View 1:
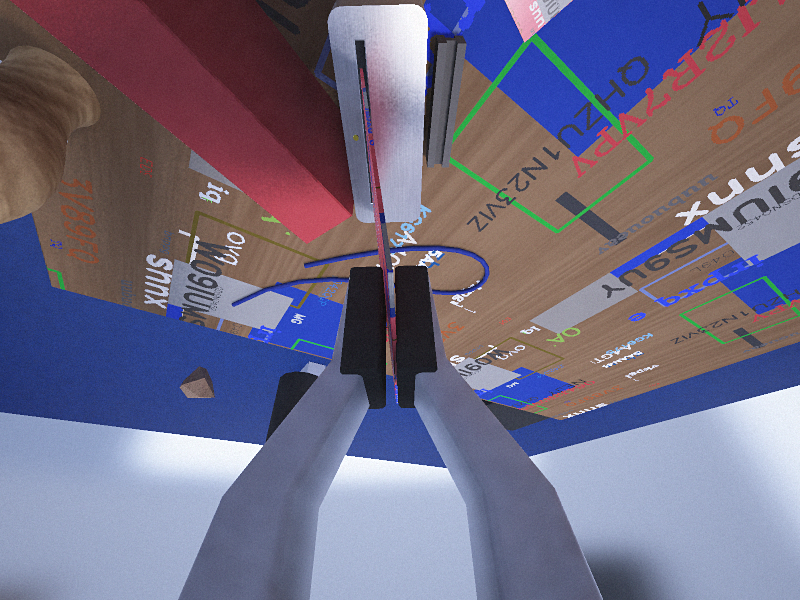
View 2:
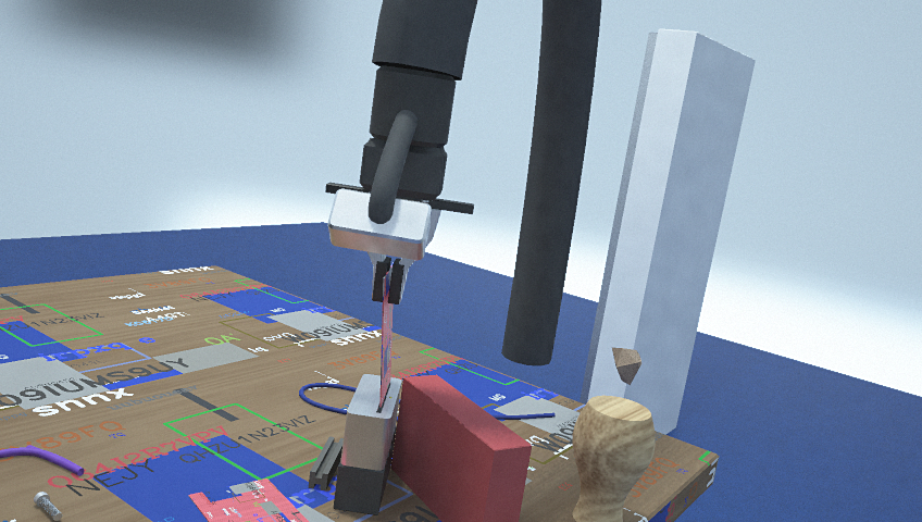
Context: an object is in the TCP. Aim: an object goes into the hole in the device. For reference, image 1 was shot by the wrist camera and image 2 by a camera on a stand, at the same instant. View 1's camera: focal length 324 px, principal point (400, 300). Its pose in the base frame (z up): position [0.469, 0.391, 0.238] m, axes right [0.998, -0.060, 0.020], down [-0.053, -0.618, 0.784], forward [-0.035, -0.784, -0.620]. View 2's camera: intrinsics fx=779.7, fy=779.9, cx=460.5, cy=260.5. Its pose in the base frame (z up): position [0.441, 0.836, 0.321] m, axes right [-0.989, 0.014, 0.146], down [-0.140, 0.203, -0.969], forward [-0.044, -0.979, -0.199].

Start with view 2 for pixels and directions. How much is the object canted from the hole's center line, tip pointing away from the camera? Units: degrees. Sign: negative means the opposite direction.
-1.1

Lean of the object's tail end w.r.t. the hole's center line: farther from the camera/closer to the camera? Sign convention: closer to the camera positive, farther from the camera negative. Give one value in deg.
-1.1

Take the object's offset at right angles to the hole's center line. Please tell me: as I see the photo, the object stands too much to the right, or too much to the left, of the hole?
Too much to the right

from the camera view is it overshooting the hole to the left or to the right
to the right

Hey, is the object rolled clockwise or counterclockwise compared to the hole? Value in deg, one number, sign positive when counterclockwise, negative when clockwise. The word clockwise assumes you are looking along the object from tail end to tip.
0.0

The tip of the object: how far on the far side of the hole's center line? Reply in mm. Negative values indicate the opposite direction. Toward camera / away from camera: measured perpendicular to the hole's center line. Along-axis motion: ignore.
6

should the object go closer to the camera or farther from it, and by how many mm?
closer to the camera, 6 mm

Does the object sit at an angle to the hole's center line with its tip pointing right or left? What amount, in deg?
5.8° right

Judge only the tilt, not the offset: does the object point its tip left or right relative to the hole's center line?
right

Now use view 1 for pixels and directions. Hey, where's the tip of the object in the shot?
(369, 153)

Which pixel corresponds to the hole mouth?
(368, 137)

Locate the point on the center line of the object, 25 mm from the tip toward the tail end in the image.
(374, 192)

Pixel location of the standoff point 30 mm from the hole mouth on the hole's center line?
(364, 183)

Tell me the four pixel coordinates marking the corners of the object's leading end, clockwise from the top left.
(360, 73), (363, 73), (375, 209), (373, 210)

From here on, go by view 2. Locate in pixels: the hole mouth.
(384, 396)

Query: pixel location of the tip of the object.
(385, 393)

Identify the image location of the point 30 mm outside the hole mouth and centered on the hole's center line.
(389, 354)

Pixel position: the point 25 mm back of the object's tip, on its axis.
(386, 358)

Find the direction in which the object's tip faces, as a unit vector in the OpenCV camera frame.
[-0.04, 0.98, 0.19]

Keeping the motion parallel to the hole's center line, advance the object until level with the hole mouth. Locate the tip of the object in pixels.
(385, 393)

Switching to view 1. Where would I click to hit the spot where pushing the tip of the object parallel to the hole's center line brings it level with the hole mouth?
(369, 152)
